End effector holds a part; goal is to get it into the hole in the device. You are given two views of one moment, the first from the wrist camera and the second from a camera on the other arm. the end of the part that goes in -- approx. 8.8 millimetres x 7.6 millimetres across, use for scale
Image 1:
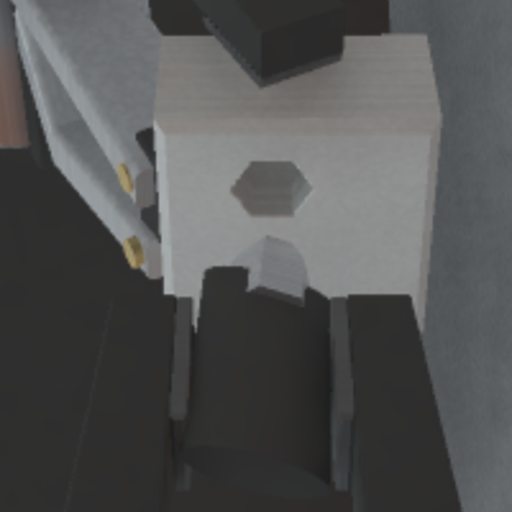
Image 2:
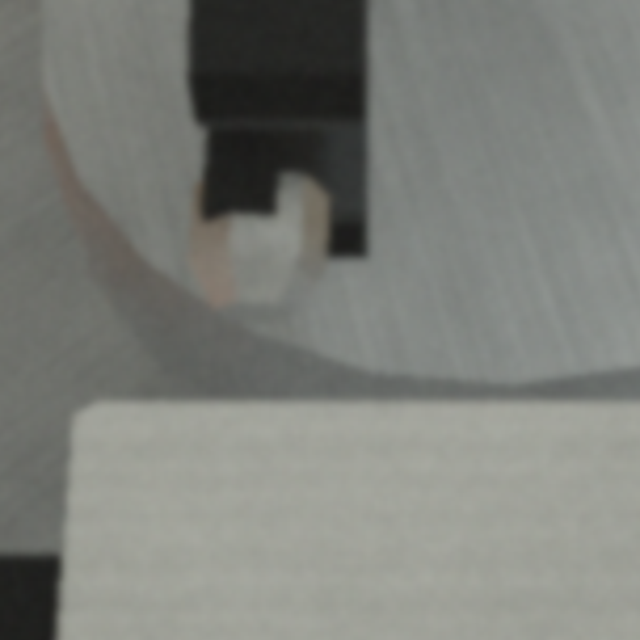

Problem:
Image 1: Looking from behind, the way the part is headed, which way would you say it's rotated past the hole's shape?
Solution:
Clockwise.

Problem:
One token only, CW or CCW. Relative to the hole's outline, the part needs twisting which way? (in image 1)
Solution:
CCW

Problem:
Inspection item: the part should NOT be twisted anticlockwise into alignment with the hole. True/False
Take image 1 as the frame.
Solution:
False

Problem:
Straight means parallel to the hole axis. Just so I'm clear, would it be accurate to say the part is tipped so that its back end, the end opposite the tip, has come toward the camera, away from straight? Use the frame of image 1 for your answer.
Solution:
No

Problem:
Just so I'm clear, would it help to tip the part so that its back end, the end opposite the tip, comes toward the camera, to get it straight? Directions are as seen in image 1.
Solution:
Yes

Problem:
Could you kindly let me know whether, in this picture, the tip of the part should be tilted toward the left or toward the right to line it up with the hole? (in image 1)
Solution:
The tip should be tilted toward the left.

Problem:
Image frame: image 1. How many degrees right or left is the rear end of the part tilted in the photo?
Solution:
4° left.
